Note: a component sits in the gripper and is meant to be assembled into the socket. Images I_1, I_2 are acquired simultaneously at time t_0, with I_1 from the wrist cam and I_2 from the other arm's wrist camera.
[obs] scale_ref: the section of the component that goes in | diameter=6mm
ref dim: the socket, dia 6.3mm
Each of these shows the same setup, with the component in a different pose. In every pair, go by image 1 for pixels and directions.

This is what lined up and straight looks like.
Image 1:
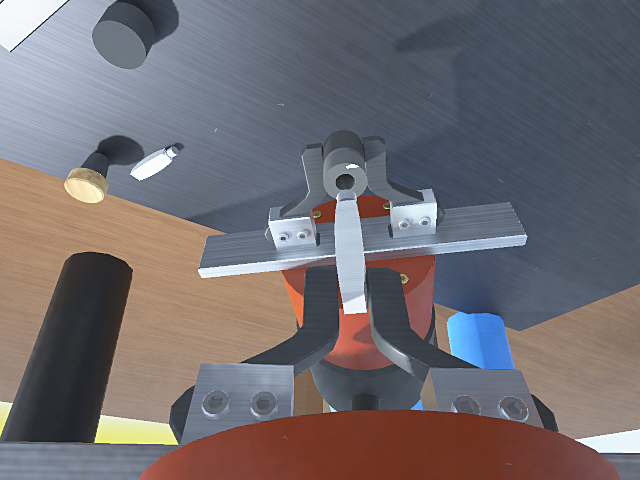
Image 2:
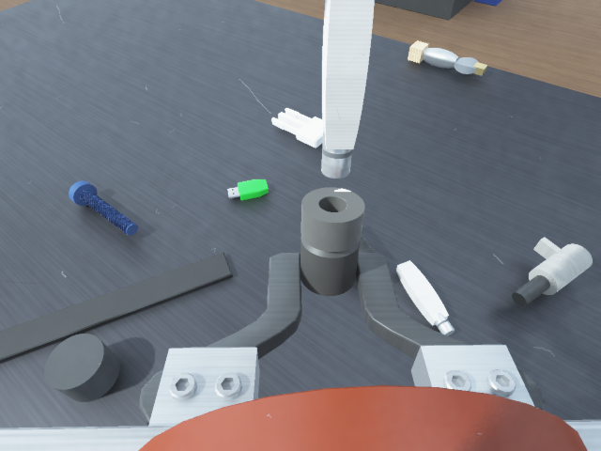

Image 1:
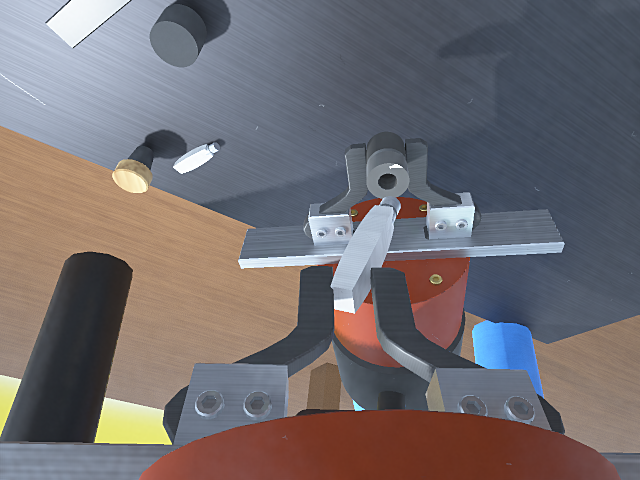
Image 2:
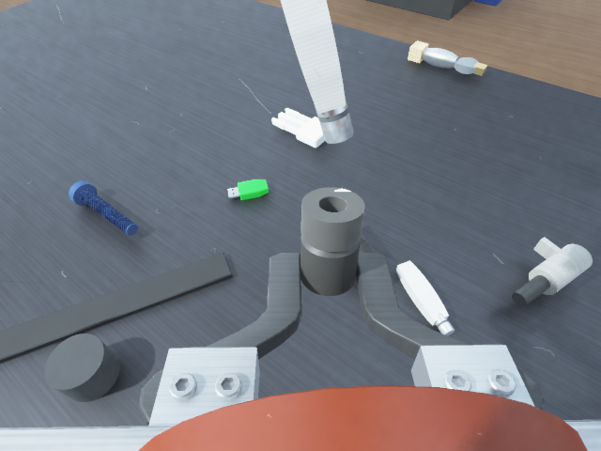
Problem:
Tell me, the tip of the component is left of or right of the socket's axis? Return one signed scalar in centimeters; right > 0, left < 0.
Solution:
0.05
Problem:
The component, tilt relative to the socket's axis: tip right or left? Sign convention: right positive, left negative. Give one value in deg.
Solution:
18
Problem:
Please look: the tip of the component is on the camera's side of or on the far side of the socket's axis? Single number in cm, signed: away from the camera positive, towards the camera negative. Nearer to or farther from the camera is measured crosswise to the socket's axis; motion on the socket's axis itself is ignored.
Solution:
-0.17
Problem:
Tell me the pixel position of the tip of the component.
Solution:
[391, 204]
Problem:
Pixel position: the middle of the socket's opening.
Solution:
[387, 181]
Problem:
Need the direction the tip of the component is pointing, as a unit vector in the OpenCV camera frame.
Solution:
[0.39, -0.59, 0.71]

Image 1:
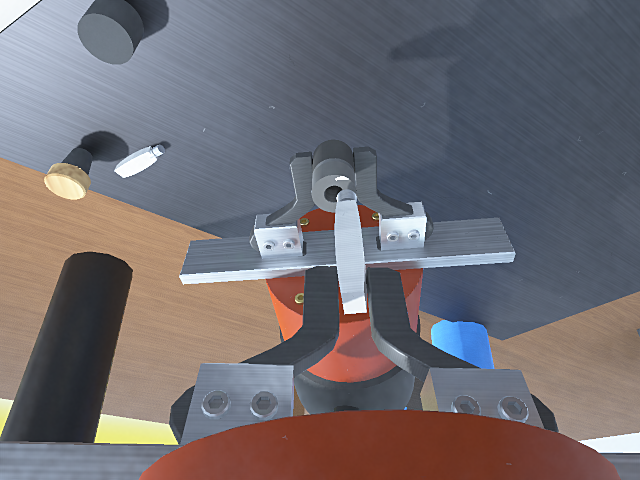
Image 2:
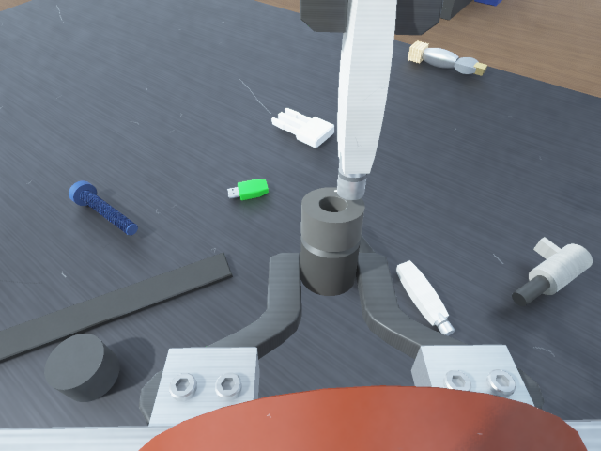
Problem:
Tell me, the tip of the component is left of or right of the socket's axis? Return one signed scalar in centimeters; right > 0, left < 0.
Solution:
0.37
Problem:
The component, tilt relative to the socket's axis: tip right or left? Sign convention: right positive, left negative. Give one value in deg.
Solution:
0
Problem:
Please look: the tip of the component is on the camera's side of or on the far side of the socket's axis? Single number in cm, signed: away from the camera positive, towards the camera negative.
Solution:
-0.05
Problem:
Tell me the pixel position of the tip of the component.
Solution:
[346, 197]
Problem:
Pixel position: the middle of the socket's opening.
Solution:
[334, 194]
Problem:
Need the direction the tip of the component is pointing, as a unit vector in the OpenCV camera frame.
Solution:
[0.01, -0.66, 0.75]
